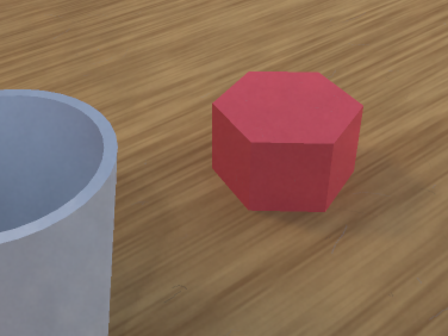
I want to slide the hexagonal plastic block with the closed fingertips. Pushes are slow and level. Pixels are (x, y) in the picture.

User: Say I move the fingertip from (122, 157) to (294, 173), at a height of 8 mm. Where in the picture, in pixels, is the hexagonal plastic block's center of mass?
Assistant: (285, 138)

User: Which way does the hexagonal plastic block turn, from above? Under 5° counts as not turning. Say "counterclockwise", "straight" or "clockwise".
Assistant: counterclockwise
